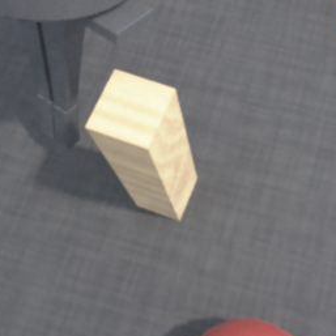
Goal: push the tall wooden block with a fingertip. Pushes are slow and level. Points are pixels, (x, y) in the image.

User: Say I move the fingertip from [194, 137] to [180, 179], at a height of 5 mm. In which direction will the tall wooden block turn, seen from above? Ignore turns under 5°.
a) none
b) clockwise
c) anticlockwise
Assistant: b
